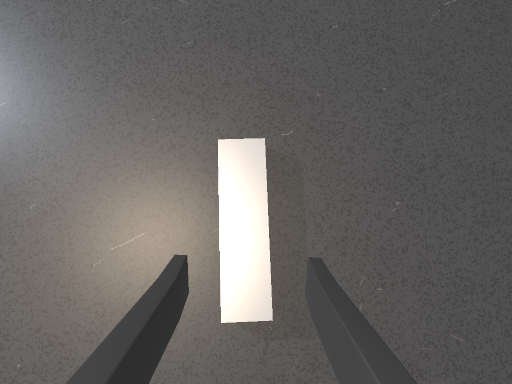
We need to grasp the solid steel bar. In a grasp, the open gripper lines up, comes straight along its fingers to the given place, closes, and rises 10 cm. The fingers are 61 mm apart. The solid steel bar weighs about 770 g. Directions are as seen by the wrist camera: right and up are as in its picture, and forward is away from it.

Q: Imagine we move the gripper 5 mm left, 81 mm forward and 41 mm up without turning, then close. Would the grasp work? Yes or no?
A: Yes
